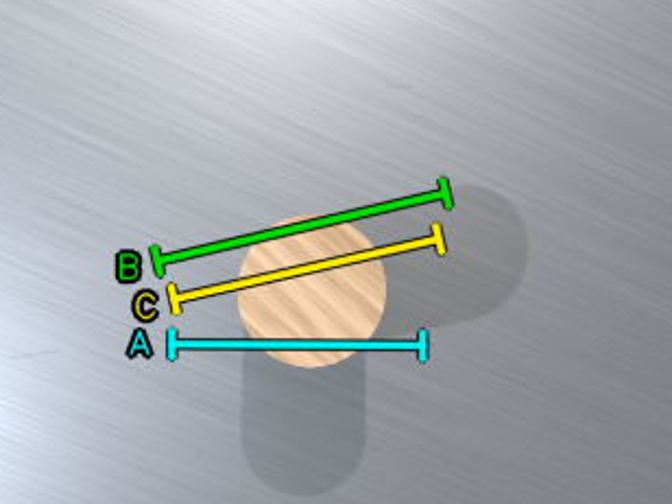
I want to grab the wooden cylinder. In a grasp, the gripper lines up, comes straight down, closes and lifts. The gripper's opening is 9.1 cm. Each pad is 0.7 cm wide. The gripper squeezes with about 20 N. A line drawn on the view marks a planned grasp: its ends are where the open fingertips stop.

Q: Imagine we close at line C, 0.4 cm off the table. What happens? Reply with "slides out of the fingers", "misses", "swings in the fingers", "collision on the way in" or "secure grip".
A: secure grip
